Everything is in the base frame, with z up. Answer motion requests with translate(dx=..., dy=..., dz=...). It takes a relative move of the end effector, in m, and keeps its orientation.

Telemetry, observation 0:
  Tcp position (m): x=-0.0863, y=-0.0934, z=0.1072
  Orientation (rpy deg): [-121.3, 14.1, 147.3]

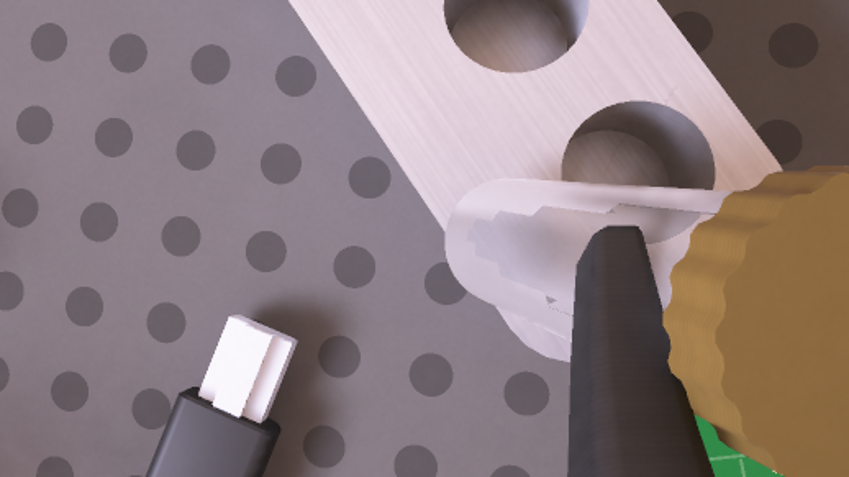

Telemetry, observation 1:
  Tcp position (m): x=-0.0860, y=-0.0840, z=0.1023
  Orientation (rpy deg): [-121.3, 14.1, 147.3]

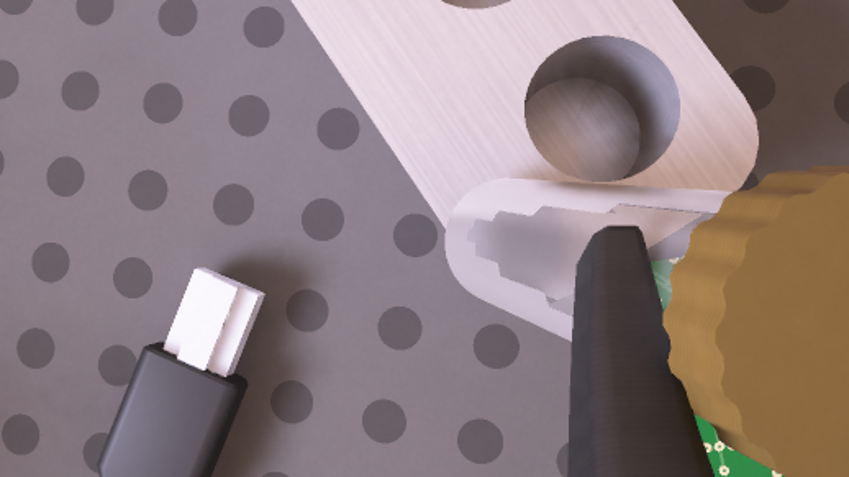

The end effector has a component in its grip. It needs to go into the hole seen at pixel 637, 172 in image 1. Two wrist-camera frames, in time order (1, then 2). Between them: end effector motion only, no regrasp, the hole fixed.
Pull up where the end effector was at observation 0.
x=-0.0863, y=-0.0934, z=0.1072
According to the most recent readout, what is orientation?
[-121.3, 14.1, 147.3]
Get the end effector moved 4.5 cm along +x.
translate(dx=0.0450, dy=0.0000, dz=0.0000)
